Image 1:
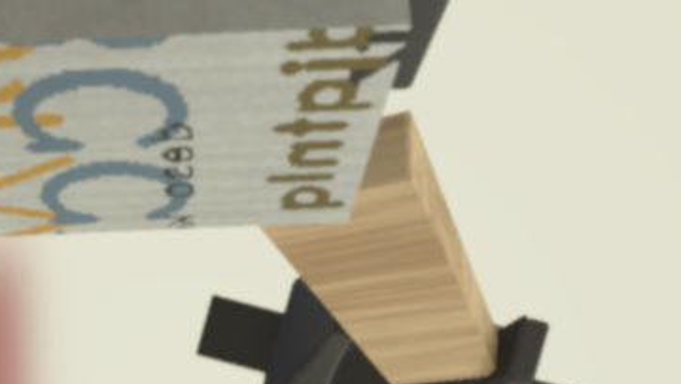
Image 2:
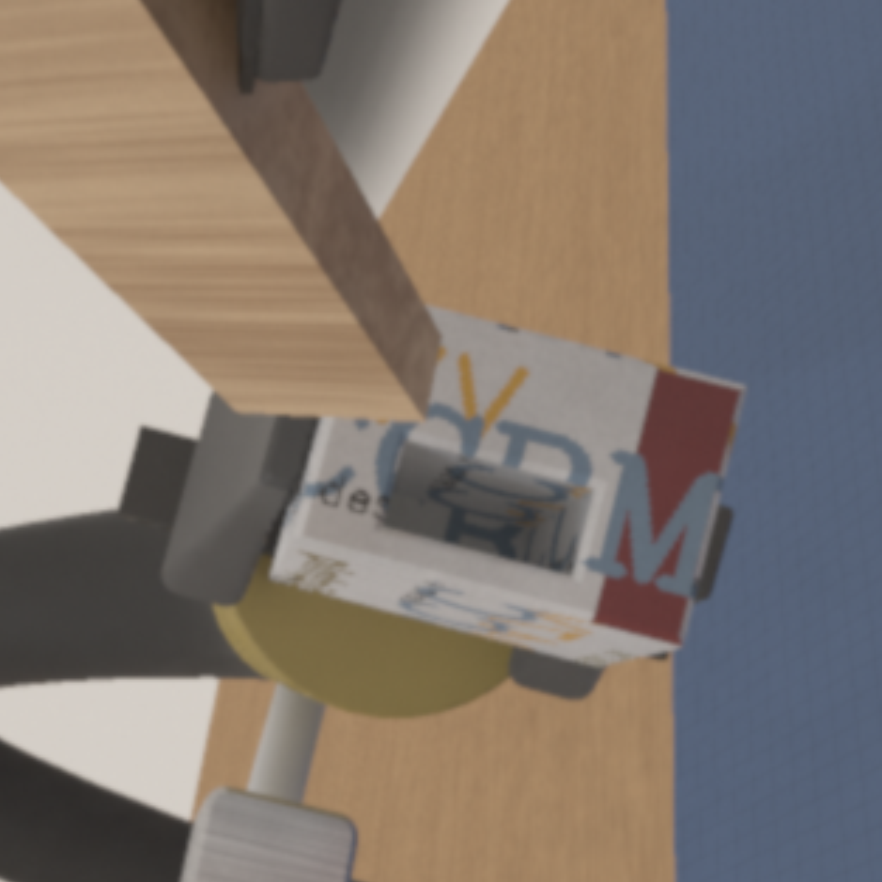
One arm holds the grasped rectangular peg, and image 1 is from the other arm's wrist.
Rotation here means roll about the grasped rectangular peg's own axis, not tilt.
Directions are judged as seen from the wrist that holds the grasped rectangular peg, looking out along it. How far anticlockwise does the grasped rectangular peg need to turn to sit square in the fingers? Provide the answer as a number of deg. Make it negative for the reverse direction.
16
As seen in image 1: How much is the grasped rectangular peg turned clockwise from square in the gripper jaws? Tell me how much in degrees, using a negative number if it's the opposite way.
-16
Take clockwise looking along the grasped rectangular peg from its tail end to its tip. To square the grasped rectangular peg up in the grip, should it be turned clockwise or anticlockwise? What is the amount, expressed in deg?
anticlockwise, 16°
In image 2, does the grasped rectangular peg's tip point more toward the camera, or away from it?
away
